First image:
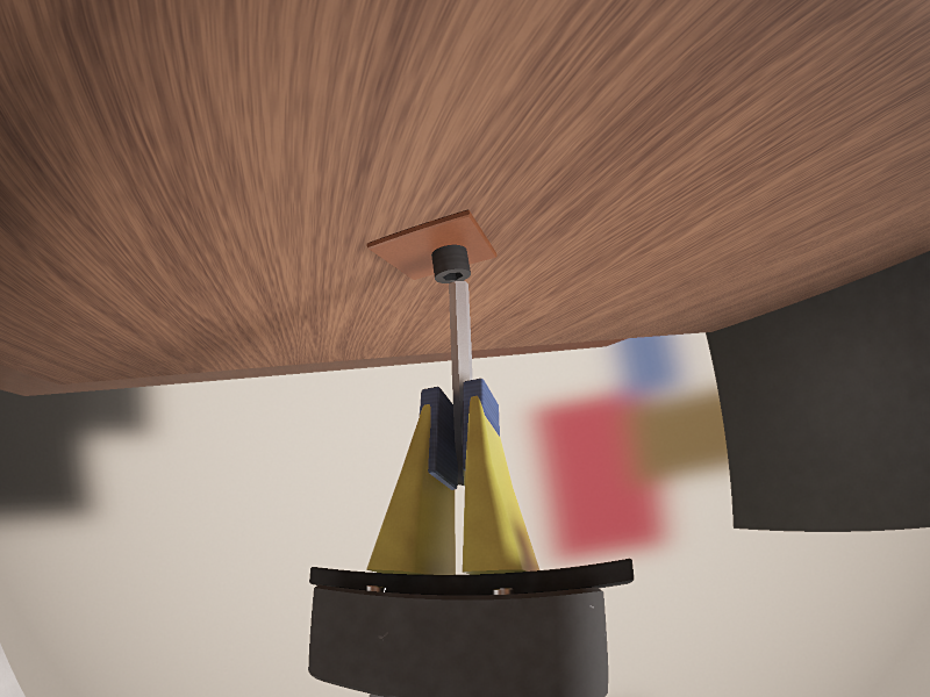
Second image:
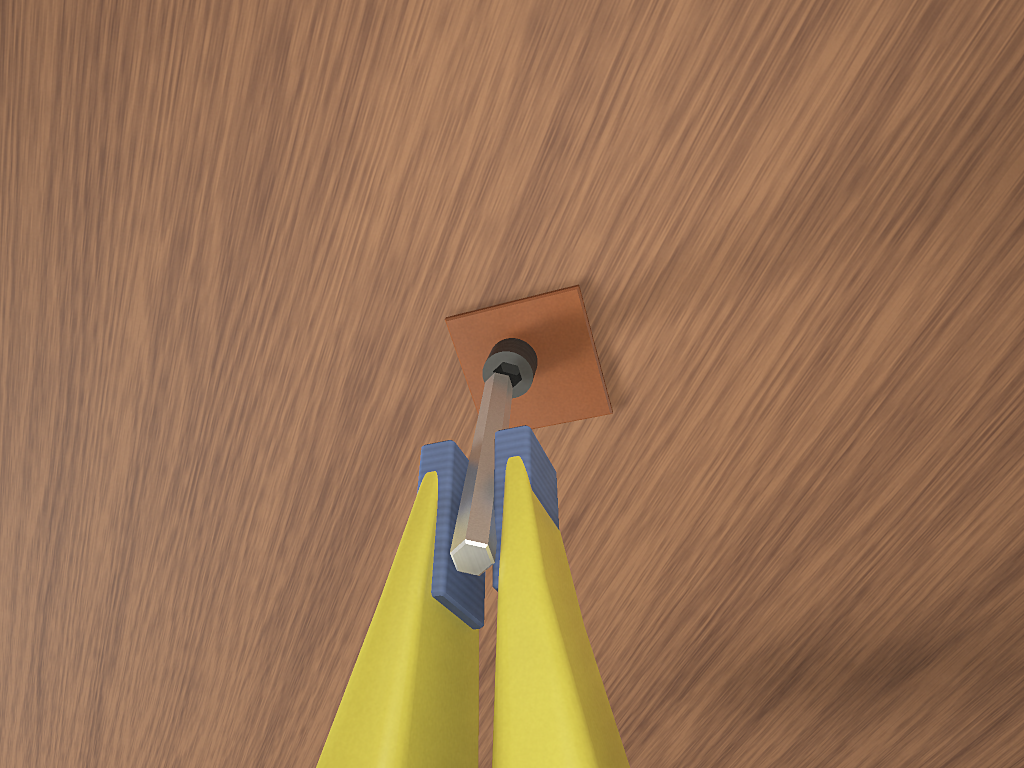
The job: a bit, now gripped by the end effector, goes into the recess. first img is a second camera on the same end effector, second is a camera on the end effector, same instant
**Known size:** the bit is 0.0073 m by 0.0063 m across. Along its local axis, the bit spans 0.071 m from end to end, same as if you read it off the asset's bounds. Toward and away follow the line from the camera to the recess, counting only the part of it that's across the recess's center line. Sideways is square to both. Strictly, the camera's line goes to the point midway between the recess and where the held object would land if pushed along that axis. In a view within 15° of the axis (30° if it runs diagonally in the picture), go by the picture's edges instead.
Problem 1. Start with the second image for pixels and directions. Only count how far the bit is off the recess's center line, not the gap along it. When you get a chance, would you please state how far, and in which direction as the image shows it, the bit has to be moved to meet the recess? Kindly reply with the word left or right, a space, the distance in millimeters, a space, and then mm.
right 1.1 mm

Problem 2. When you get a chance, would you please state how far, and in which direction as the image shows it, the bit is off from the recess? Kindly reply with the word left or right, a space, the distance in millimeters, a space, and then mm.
left 1.1 mm

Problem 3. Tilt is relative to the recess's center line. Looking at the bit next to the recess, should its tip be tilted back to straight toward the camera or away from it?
Its tip should be tilted back toward the camera.

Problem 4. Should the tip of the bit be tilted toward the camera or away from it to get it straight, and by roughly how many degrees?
Toward the camera, 4°

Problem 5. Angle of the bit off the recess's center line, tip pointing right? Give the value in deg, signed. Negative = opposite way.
-5

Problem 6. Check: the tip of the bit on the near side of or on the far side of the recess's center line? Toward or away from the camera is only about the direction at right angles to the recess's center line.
Far side

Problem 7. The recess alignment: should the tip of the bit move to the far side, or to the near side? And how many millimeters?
1.8 mm to the near side
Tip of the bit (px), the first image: (458, 282)
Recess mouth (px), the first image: (452, 276)
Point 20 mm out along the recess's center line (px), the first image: (461, 328)
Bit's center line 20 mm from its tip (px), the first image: (460, 337)
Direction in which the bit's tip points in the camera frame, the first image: [-0.05, -0.99, 0.14]
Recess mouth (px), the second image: (507, 375)
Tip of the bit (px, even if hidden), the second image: (499, 384)
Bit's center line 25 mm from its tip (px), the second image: (492, 427)
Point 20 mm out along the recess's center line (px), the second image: (493, 410)
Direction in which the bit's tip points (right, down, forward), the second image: [0.04, -0.38, 0.92]
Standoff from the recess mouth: 3.3 mm
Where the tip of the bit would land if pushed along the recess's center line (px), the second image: (501, 379)
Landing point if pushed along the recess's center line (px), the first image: (457, 274)

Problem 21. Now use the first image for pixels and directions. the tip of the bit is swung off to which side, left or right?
right

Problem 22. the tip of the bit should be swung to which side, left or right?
left

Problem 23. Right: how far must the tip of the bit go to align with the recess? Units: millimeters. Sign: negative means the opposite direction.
-1.7

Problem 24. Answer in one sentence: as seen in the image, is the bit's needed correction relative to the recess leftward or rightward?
Its needed correction is leftward.
